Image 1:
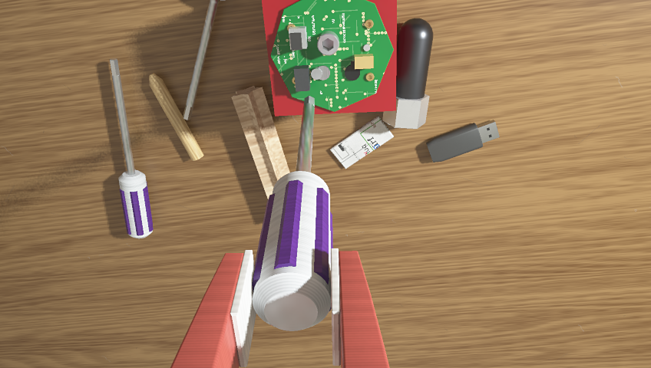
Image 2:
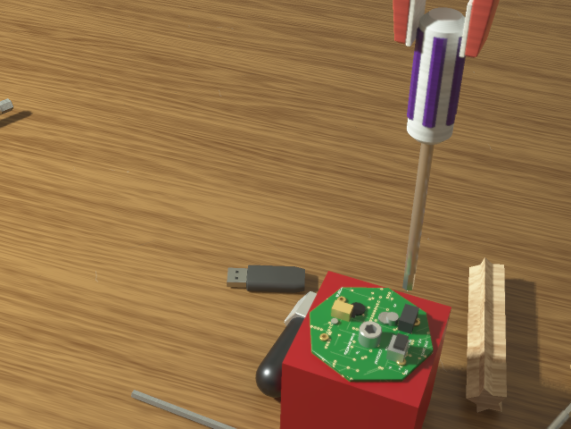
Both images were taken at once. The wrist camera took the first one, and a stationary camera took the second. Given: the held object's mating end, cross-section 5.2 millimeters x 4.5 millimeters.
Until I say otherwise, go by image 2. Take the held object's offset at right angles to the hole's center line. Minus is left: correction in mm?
-13.5 mm

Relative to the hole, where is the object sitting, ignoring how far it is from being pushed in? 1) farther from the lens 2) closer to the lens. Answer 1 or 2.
1

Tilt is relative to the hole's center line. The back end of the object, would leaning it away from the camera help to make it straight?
No

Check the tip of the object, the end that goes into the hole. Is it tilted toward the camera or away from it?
Toward the camera
